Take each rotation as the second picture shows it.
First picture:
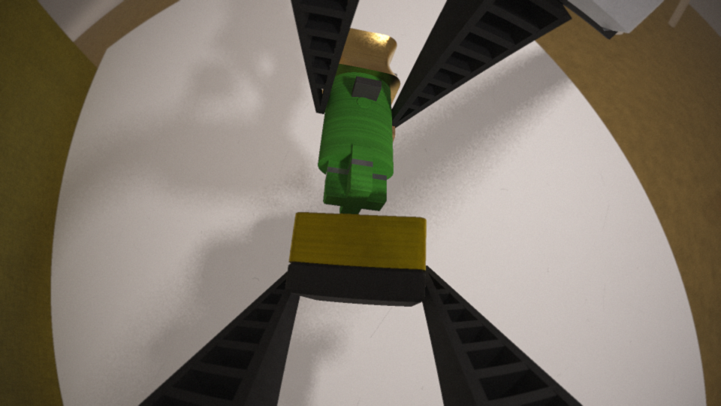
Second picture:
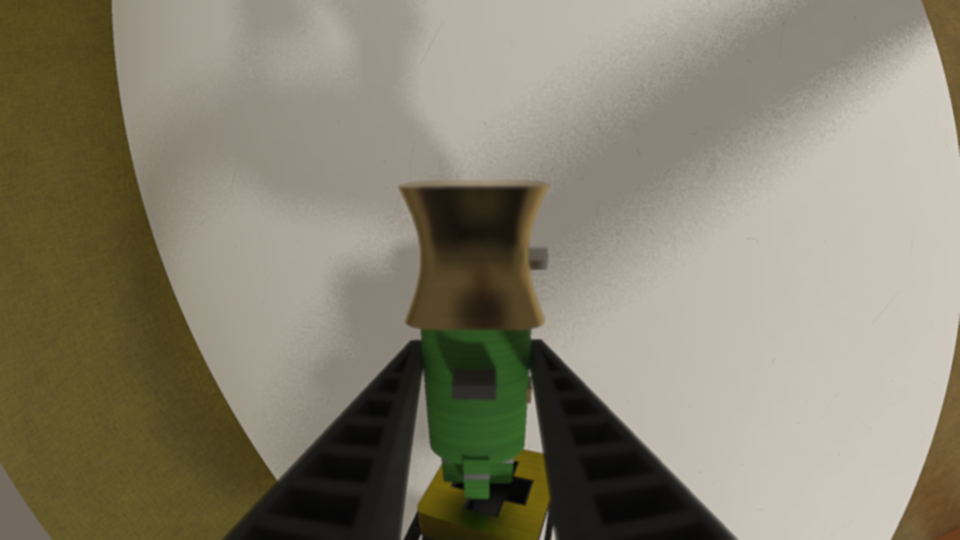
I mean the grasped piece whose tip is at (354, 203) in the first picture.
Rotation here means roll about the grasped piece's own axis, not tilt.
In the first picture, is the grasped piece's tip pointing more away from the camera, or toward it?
toward
